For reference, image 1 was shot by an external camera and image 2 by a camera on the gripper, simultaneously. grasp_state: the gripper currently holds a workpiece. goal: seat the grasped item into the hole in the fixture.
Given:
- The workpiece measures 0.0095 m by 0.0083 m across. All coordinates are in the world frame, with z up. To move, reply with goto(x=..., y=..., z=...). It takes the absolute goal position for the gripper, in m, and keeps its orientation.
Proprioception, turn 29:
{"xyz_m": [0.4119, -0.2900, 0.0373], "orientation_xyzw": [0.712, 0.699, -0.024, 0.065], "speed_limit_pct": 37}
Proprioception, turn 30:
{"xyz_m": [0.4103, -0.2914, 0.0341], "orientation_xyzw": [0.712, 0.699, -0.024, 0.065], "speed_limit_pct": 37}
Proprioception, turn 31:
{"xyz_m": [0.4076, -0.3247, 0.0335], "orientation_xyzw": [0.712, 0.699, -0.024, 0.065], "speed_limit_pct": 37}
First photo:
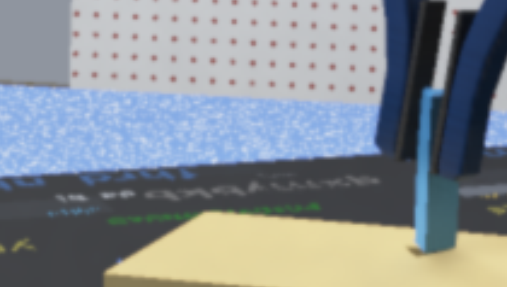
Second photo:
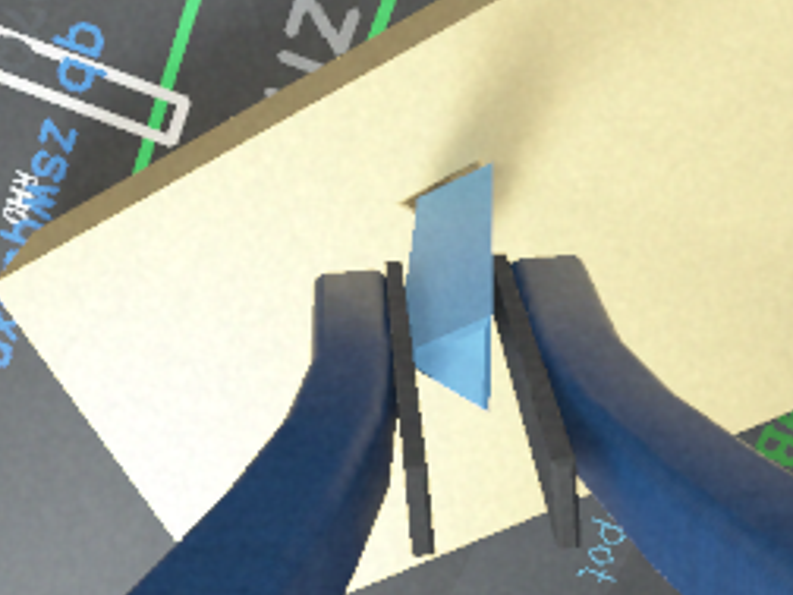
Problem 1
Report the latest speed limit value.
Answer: 37%
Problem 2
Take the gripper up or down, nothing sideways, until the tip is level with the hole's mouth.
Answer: goto(x=0.4076, y=-0.3247, z=0.0333)
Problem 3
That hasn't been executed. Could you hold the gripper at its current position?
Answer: goto(x=0.4076, y=-0.3247, z=0.0335)
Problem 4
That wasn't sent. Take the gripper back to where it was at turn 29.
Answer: goto(x=0.4119, y=-0.2900, z=0.0373)
